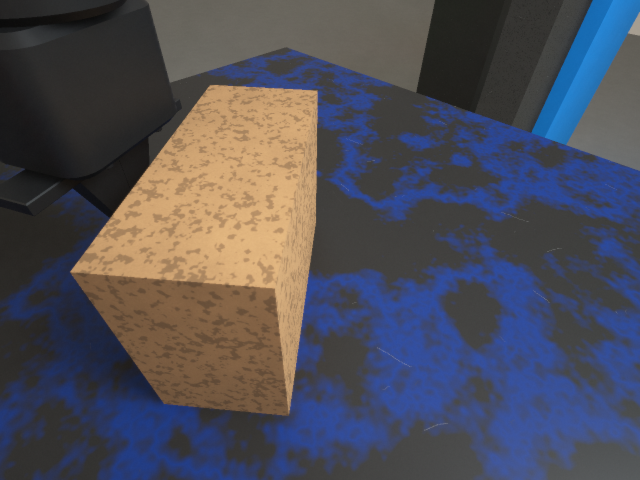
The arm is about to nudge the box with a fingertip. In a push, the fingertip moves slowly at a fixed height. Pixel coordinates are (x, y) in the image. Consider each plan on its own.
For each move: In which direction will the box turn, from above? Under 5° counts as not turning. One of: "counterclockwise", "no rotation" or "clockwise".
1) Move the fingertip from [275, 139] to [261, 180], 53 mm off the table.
no rotation
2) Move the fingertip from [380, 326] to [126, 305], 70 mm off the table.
clockwise
